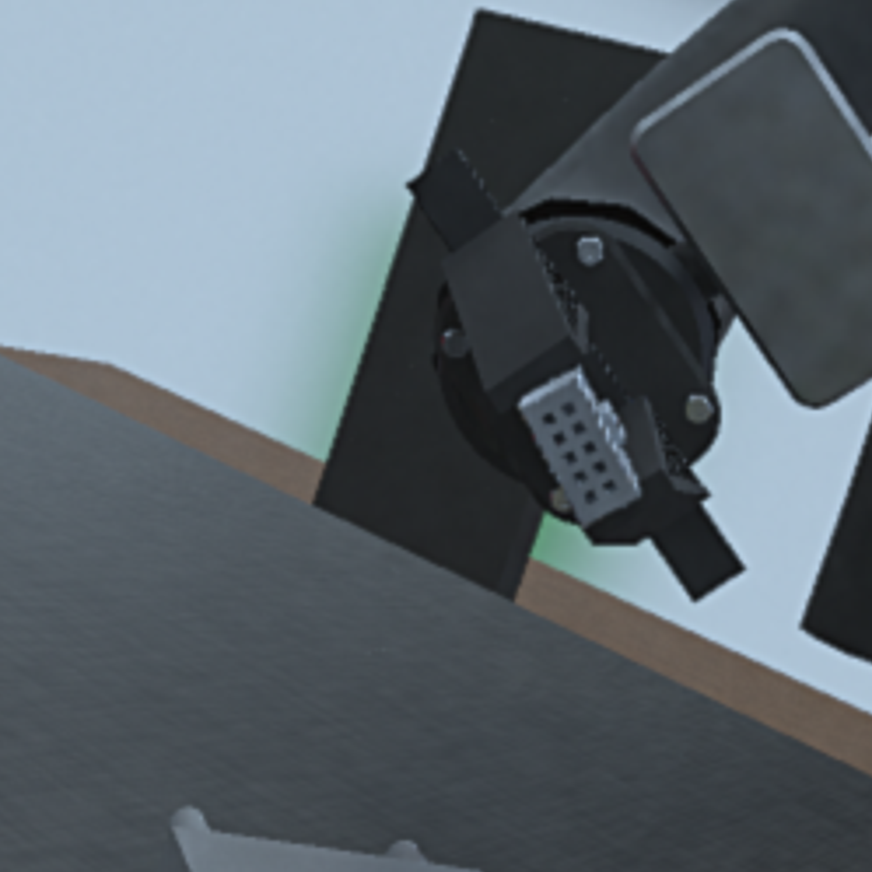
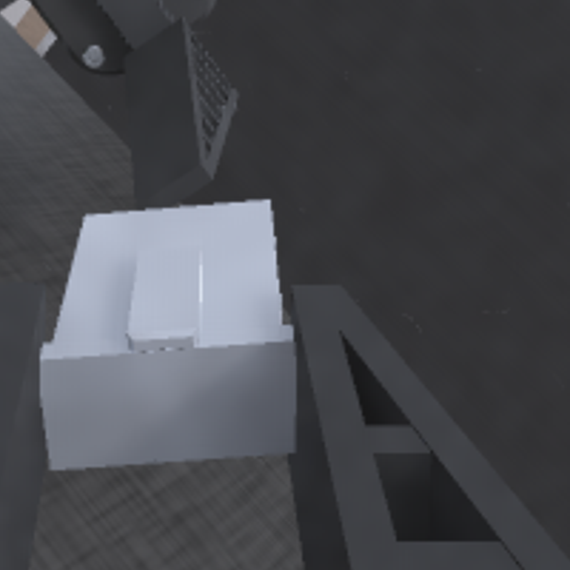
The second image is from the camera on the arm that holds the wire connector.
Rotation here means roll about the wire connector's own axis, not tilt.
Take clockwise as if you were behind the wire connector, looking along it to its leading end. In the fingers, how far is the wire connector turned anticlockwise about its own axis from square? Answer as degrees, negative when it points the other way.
+7
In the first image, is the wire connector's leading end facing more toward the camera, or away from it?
Toward
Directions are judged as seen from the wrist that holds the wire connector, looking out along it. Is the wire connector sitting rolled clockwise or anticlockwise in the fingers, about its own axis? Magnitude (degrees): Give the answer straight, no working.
Anticlockwise, 7°
